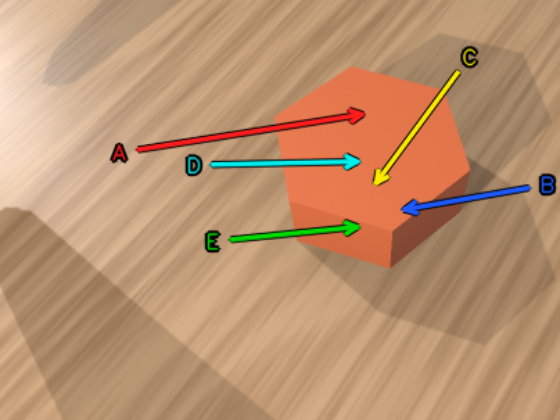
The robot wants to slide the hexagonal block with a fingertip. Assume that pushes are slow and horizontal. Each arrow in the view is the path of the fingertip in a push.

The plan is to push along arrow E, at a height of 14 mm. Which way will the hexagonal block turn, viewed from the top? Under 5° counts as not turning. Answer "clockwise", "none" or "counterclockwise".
counterclockwise
